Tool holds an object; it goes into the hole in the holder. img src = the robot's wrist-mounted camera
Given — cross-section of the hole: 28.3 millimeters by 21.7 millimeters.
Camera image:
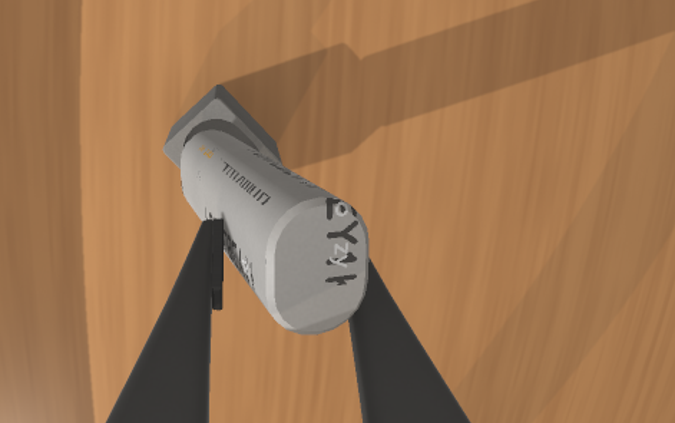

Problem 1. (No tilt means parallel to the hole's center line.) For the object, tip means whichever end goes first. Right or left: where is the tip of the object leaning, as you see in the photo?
left
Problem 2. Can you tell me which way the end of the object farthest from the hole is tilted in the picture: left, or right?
Right
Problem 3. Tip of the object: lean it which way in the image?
Right
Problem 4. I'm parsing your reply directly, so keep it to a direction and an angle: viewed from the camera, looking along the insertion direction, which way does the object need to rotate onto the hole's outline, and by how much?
counterclockwise 43°
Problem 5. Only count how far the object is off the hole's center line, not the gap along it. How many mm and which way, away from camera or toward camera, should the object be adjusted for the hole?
2.1 mm toward the camera.
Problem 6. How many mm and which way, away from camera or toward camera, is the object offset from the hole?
2.1 mm away from the camera.
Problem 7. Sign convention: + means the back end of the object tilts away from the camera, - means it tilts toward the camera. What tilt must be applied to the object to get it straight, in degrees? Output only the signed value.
+6
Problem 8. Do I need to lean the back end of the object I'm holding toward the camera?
No.
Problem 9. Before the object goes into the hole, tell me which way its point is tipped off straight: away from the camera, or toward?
Away
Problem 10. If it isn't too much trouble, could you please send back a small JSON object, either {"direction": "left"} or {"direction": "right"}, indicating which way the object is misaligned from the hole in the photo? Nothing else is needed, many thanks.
{"direction": "left"}
